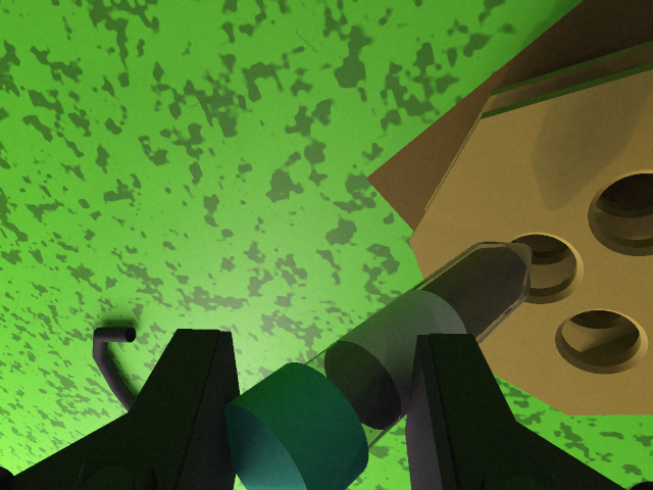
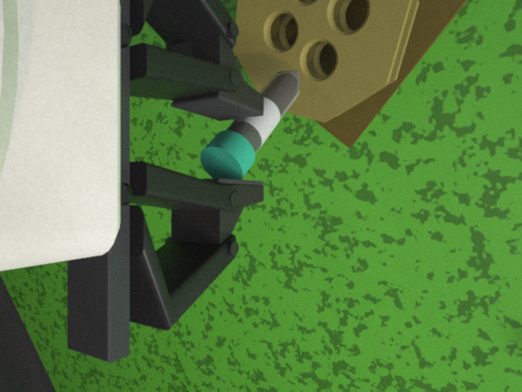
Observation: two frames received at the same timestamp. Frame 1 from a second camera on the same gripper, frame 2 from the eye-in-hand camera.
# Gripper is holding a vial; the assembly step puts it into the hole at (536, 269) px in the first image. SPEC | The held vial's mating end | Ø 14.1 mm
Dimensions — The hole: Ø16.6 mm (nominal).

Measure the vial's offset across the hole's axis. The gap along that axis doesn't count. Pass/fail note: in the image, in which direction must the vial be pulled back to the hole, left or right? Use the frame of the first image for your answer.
Right
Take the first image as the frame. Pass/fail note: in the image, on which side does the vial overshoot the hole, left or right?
Left
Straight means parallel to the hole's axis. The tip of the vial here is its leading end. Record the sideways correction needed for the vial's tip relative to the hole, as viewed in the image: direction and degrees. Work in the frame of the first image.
Left, 21°
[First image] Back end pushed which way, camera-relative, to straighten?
Away from the camera.
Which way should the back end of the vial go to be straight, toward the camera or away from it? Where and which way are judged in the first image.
Away from the camera, by 5°.
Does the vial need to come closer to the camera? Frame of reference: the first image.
No.
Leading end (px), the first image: (523, 251)
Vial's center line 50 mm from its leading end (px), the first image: (371, 376)
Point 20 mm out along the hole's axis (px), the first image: (531, 324)
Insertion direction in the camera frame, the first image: [0.36, -0.50, 0.79]
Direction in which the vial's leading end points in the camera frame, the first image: [0.68, -0.36, 0.64]
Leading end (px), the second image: (295, 73)
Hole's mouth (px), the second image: (318, 60)
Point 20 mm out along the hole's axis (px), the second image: (300, 62)
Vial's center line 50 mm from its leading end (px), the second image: (247, 133)
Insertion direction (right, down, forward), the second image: [0.50, -0.34, 0.80]
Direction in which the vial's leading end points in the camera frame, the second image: [0.43, -0.66, 0.62]
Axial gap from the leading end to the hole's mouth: 0.80 cm
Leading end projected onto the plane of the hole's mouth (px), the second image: (302, 72)
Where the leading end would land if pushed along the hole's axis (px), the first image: (526, 232)
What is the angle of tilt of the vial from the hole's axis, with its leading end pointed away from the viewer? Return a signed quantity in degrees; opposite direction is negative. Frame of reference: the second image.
-1
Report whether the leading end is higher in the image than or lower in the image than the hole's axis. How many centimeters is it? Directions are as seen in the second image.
Lower, 0.43 cm
